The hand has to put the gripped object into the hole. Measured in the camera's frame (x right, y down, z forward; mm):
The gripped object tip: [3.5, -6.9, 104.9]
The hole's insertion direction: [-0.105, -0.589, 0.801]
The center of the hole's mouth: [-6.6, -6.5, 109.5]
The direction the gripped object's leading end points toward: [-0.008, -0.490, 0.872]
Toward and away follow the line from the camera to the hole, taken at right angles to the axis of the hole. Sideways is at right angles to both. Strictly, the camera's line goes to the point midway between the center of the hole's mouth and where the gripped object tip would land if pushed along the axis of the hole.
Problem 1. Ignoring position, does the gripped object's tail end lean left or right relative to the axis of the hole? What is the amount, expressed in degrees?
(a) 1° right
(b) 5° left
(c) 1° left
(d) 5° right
b
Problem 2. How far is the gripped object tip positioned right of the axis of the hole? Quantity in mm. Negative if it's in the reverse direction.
+10.0
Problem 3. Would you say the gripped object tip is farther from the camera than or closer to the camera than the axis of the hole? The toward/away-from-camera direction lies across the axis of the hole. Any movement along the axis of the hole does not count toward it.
closer
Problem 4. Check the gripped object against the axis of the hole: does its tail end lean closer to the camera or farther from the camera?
closer
